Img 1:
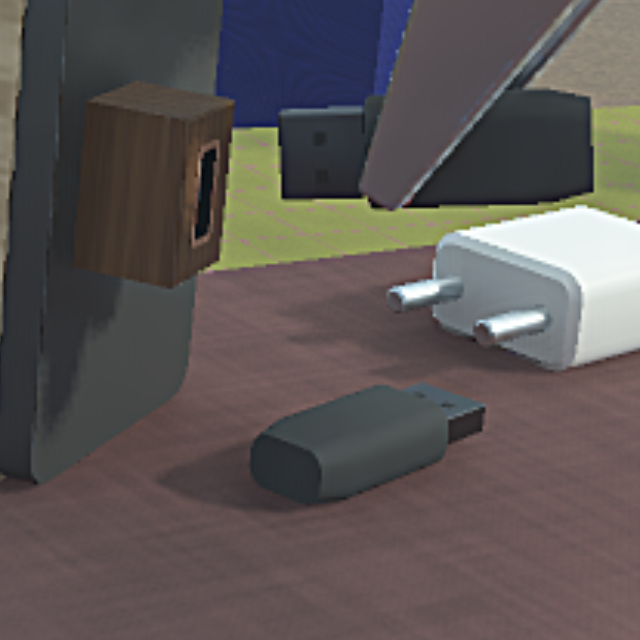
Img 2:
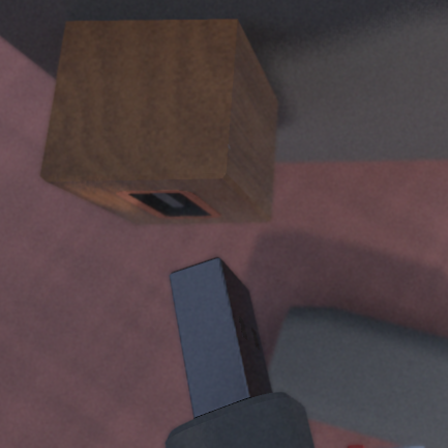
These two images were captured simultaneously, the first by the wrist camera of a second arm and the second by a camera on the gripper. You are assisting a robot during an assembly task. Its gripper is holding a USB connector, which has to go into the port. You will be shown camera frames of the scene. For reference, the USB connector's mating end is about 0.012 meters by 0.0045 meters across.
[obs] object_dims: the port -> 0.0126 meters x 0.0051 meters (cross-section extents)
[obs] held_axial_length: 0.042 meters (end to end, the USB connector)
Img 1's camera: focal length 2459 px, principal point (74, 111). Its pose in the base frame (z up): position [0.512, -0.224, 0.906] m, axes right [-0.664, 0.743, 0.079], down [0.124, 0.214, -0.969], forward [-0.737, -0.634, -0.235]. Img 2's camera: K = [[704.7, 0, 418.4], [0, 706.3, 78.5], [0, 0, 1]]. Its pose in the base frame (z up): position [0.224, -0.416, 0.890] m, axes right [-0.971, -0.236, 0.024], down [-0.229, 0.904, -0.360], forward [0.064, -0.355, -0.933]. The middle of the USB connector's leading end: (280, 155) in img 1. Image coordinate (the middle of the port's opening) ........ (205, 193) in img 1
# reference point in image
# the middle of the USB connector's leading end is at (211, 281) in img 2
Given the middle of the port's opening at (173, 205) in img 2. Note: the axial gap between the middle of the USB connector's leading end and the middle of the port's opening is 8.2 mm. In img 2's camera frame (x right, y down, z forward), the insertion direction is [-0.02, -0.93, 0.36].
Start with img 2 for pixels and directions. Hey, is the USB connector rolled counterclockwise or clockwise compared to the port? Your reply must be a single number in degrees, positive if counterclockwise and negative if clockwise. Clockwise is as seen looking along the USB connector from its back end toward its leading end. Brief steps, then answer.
Across its leading end, its midline runs from (187, 289) to (236, 272)
Matched to the port, that would run from (187, 289) to (236, 272)
So it's rolled about 0°
So: 0
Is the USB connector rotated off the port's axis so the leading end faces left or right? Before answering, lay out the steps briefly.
Leading end at (211, 281)
10 mm back along its center line: (234, 392)
If it were straight, that would be at (202, 400)
The difference has a component of 30.3 px right
At about 12.03 px/mm, that's 30.3 / 12.03 = 2.5 mm
Its back end leans asin(2.5 / 10) = 14° that way, so its leading end points left
So: Left
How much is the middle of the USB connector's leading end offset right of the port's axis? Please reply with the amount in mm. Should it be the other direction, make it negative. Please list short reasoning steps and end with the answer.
Leading end at (211, 281), port at (173, 205)
Gap along the axis ≈ 8.2 mm
Pushed straight in, it lands at (218, 192)
Its miss has a component of 44.2 px right
Scale that way ≈ 10.46 px/mm
Offset = 44.2 / 10.46 = 4.2 mm
So: 4.2
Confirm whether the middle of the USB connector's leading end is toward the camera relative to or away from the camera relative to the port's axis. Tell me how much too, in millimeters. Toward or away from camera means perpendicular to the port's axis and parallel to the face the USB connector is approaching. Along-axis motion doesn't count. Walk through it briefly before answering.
Img 2: leading end at (211, 281), port at (173, 205)
Img 1: leading end at (280, 155), port at (205, 193)
Let g be the gap along the axis, d the offset away from img 2's camera, and s the offset to the right in img 2
s ≈ 4.2 mm
In img 2 it looks 6.7 mm out along the axis: 0.98 g + 0.19 d - 0.01 s = 6.7
In img 1 it looks -7.3 mm across the axis (down is positive): 1.0 d - 0.01 s = -7.3
Solving: g = 8.3 mm, d = -7.3 mm
So: Toward, 7.3 mm
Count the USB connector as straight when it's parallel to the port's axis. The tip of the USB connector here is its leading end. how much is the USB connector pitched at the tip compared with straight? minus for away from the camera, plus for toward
-14°
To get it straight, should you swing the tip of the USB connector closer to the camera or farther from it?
closer
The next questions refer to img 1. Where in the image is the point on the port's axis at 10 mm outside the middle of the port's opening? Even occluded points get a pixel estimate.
(271, 207)
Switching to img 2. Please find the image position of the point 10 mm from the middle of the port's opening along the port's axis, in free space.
(163, 306)
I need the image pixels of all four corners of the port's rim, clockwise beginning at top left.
(126, 193), (180, 192), (213, 215), (167, 216)
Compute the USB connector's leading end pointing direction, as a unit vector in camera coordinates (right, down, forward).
[-0.33, -0.82, 0.47]
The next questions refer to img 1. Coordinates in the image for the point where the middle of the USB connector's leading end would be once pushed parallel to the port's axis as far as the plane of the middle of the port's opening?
(226, 144)
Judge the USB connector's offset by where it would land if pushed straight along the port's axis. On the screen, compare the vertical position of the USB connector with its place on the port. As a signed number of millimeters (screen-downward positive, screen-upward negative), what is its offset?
-7.3 mm
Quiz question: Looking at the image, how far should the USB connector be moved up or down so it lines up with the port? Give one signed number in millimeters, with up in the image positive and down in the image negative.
-7.3 mm
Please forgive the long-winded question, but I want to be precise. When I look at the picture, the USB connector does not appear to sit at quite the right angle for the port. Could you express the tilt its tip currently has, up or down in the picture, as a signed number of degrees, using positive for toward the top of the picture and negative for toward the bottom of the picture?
-13°
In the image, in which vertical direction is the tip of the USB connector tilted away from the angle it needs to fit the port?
Down
